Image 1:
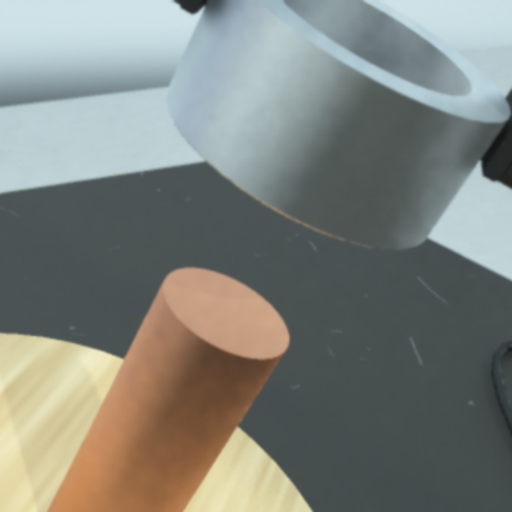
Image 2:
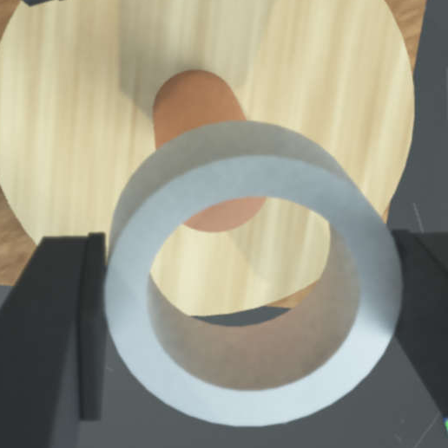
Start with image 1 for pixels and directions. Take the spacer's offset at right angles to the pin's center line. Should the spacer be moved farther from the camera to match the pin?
No
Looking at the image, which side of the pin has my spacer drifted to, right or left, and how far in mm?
Left, 1.5 mm
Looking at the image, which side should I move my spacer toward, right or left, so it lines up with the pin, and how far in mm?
Right, 1.5 mm
